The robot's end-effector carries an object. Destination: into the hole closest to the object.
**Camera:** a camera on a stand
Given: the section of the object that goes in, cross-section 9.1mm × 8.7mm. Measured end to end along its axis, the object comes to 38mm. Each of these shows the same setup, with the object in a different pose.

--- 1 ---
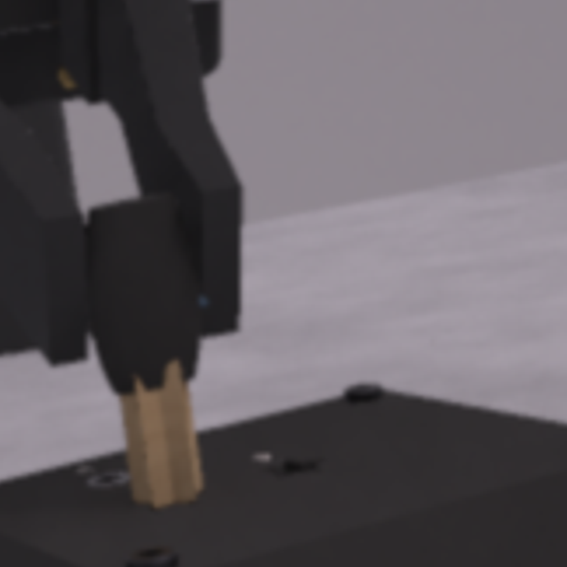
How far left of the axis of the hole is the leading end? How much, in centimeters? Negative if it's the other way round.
0.0

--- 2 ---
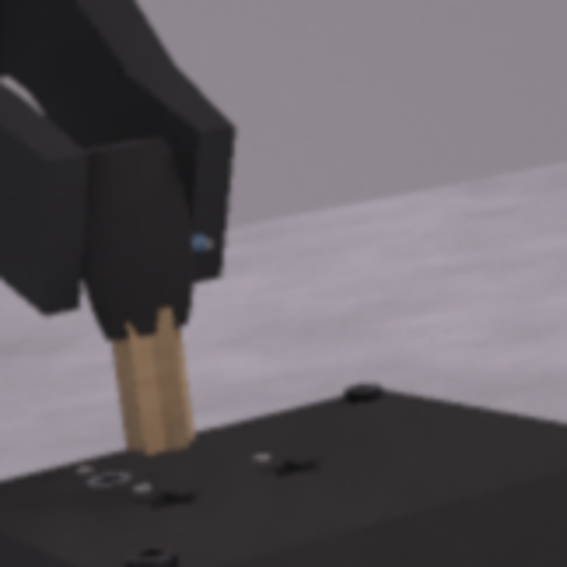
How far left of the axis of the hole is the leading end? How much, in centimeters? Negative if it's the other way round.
0.0

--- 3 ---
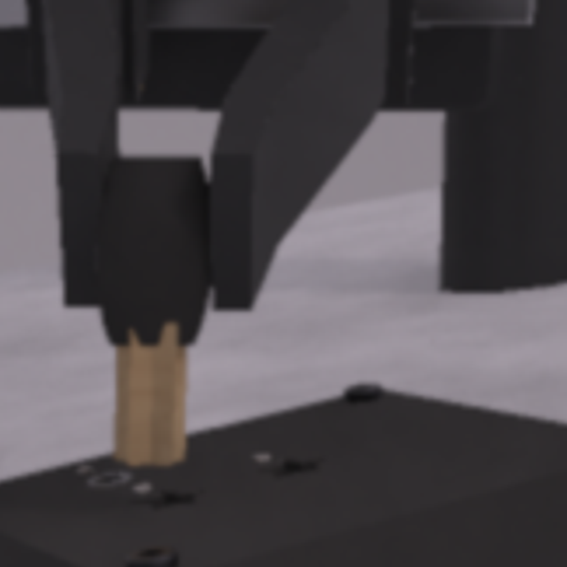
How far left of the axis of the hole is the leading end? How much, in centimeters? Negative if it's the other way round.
0.2

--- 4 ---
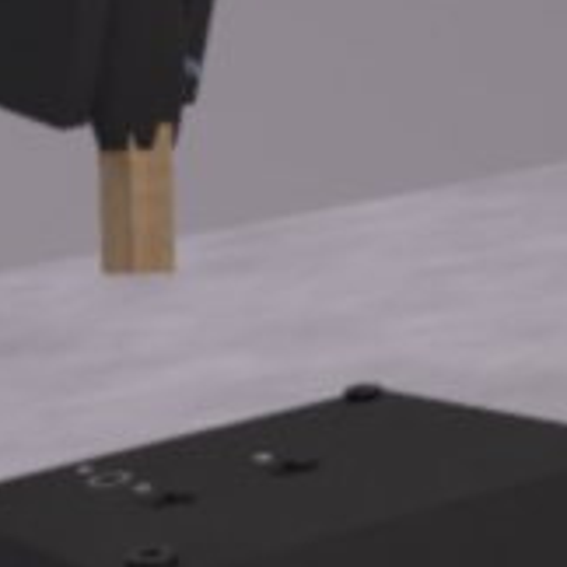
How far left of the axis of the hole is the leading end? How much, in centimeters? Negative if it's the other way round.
0.0

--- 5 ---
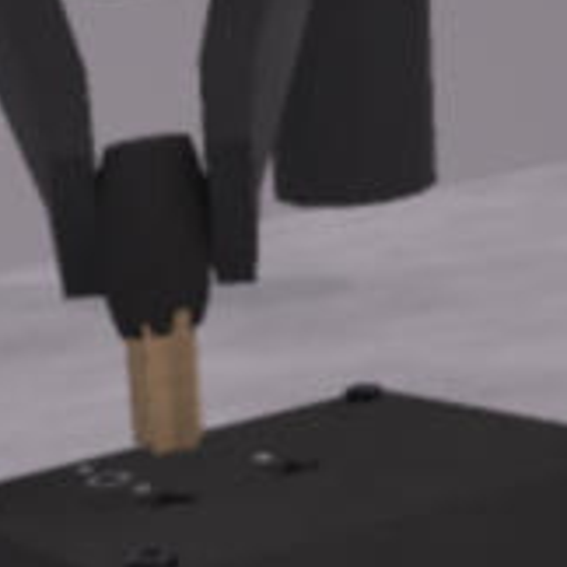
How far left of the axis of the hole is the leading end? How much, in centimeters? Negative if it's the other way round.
-0.1

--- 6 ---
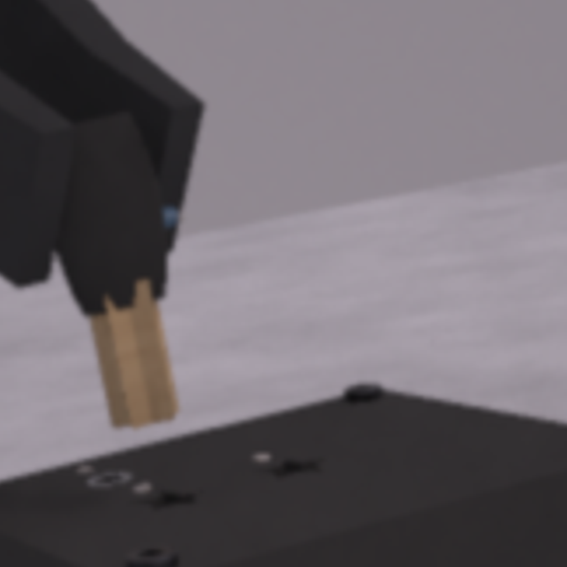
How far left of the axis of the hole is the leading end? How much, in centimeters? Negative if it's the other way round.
0.1

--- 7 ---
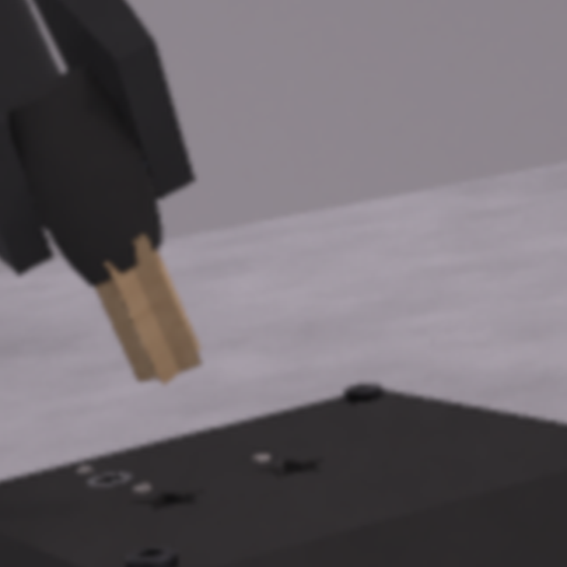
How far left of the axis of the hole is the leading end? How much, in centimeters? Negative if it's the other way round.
-0.3

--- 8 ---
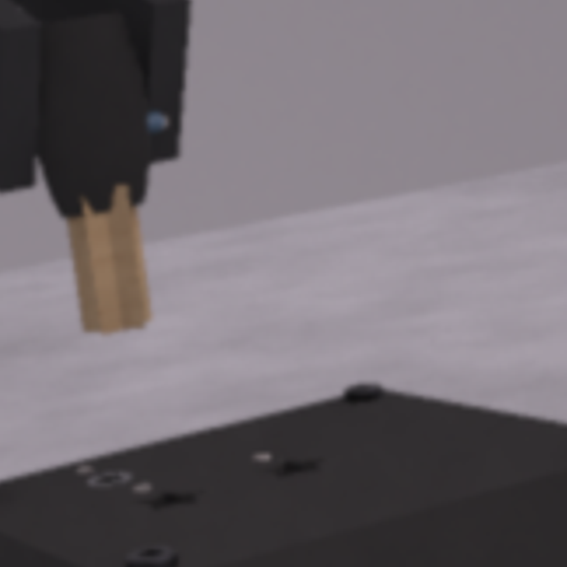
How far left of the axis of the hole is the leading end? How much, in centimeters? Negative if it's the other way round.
0.3
